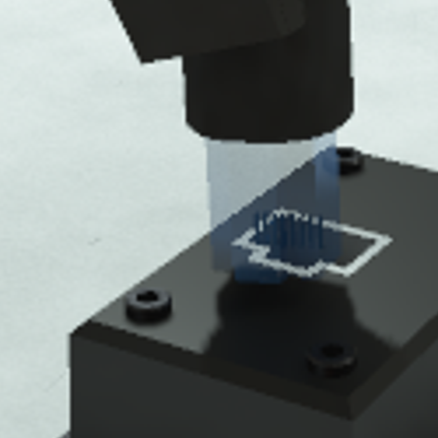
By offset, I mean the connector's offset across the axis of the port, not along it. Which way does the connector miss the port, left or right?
left
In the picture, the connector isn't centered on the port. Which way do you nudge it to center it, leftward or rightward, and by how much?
Rightward, 4 mm
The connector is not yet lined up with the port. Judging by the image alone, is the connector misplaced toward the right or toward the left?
Toward the left
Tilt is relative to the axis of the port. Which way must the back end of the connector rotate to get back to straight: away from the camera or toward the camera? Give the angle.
Toward the camera, 5.7°
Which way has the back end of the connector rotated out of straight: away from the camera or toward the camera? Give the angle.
Away from the camera, 5.7°
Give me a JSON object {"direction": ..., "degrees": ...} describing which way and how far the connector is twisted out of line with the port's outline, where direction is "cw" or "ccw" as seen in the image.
{"direction": "ccw", "degrees": 10.9}
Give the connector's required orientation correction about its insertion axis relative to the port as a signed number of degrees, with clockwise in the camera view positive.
10.9°
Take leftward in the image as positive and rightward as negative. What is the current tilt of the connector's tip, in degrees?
-3.6°
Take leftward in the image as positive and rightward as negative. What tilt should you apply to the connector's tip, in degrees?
3.6°
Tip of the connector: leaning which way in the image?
Right
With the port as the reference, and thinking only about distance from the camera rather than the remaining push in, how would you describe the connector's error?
Closer to the camera than the target
